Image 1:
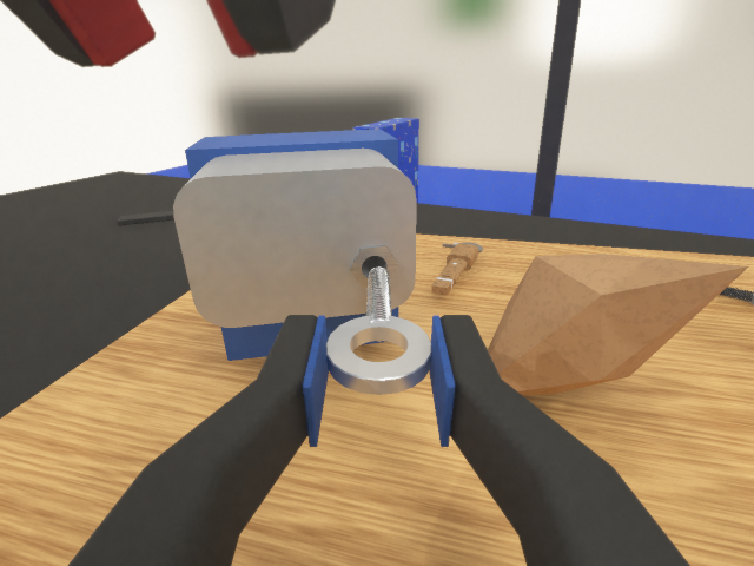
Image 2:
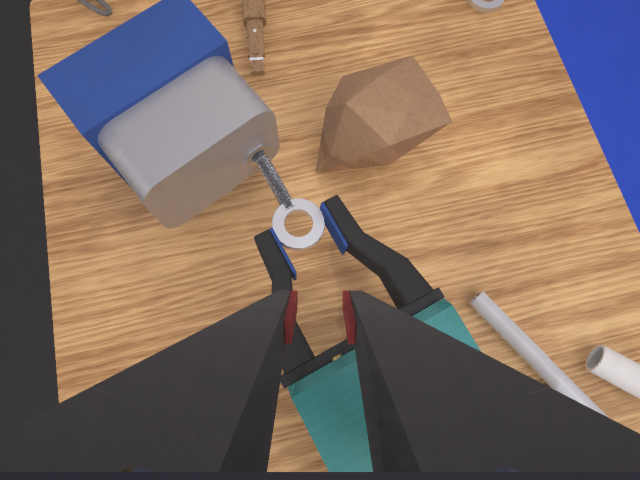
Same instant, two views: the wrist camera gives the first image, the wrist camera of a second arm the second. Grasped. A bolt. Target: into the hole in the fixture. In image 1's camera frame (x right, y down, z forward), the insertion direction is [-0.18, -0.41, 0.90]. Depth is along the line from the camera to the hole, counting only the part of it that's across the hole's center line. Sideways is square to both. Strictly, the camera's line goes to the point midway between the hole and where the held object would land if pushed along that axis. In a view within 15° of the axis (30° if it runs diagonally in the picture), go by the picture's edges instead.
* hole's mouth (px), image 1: (374, 267)
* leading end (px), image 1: (378, 276)
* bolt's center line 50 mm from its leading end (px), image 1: (378, 368)
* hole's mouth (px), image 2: (258, 156)
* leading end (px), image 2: (262, 159)
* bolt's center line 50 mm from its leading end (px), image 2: (305, 236)
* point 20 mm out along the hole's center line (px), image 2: (280, 182)
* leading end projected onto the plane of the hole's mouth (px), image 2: (260, 157)
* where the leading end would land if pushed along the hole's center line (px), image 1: (378, 274)
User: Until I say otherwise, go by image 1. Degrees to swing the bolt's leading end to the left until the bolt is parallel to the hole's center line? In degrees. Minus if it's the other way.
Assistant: 10.7
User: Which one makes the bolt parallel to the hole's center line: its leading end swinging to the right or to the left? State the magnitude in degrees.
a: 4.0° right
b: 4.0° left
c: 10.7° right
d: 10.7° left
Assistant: d
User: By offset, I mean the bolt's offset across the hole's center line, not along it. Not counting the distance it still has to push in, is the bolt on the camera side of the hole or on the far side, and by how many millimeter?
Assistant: On the far side, 3.0 mm.
